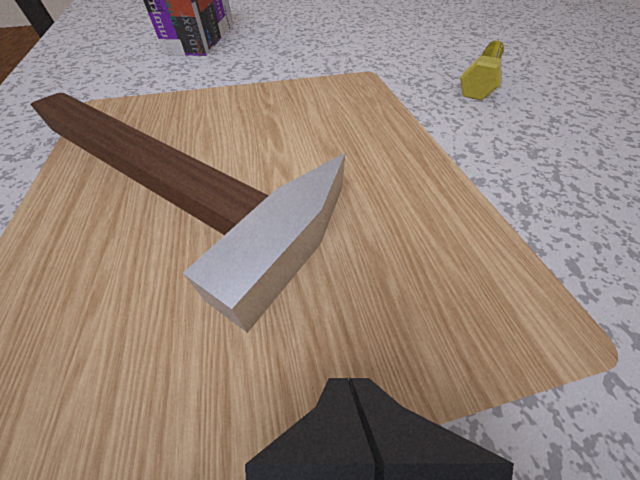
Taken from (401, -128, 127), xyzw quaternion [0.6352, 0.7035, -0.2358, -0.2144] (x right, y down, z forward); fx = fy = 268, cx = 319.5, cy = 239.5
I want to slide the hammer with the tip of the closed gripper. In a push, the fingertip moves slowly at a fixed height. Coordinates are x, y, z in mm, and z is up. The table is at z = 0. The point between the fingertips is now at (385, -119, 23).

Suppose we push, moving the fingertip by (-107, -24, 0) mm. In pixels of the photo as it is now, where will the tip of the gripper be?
(314, 178)

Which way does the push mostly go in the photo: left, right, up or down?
up

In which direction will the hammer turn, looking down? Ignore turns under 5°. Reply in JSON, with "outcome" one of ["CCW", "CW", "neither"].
{"outcome": "CCW"}
